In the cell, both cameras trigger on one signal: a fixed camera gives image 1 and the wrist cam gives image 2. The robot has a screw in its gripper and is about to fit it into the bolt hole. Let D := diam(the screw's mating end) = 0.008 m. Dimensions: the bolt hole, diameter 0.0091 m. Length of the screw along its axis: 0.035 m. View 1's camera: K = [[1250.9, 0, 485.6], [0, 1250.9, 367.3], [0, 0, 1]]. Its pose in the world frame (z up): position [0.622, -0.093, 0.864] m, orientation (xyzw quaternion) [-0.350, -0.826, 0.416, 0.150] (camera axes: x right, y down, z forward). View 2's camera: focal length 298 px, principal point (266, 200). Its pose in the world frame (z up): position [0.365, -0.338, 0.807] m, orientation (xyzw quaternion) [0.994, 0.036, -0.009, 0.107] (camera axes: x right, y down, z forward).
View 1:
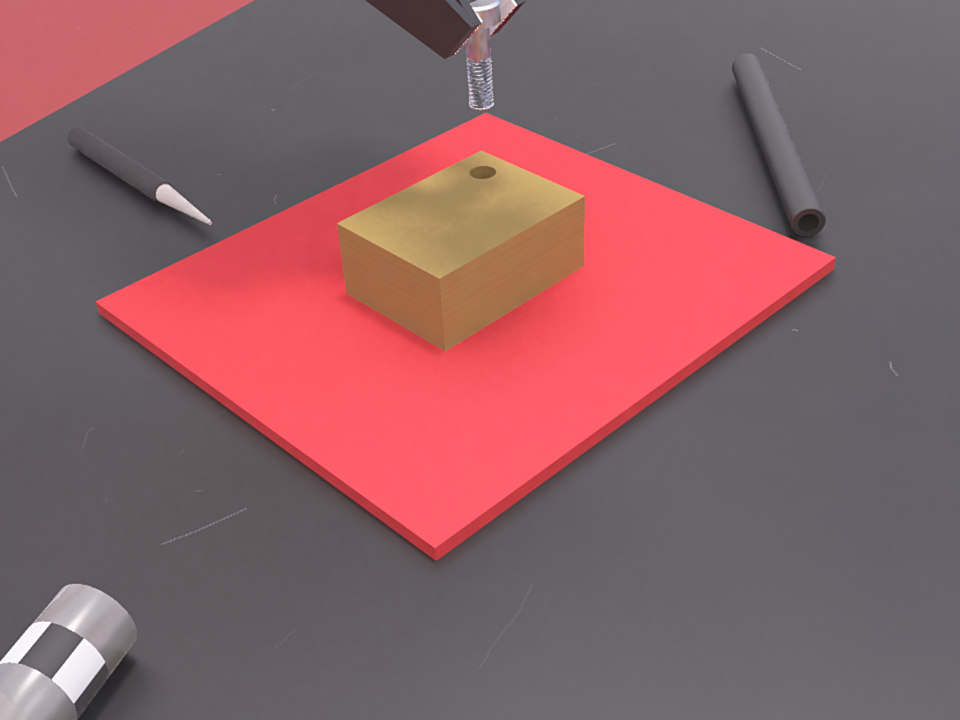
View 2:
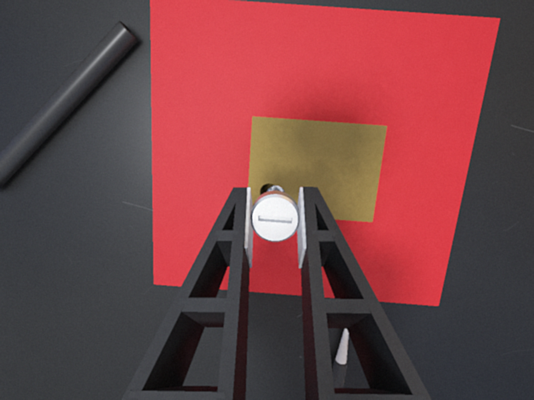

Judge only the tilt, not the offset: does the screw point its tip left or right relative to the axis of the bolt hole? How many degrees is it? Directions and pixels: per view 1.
Right, 0.4°

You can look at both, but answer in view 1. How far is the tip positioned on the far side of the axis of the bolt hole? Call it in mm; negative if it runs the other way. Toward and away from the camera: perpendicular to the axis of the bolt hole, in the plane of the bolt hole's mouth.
-5.4

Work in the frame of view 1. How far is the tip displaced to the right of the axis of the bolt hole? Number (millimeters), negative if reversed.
0.7

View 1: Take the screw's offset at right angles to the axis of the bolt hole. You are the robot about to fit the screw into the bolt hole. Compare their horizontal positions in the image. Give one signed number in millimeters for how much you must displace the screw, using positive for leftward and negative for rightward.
+0.7 mm

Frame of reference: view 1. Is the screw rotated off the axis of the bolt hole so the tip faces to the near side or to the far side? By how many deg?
Near side, 1.2°

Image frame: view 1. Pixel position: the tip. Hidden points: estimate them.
(481, 105)

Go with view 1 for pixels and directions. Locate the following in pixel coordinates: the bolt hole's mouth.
(482, 172)

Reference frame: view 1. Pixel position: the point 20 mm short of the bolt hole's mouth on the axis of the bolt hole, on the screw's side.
(480, 118)

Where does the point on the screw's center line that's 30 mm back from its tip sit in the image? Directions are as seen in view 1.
(476, 14)

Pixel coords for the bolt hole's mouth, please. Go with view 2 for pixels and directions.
(268, 192)

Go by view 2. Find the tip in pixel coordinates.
(275, 194)

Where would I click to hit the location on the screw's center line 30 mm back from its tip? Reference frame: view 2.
(275, 214)

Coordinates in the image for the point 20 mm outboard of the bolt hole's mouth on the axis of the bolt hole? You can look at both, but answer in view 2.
(267, 200)

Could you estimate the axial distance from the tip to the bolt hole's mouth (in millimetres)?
27.2 mm

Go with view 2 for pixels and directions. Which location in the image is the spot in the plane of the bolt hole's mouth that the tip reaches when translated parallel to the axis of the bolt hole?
(275, 184)

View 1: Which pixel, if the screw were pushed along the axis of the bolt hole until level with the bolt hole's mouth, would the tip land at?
(485, 180)

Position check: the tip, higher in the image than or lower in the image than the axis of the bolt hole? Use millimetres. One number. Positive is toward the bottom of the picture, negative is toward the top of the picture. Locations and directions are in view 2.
-4.2

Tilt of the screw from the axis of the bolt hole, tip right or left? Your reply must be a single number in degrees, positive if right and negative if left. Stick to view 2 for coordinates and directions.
0.6

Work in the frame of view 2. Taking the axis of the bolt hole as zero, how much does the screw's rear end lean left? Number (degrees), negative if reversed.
0.6
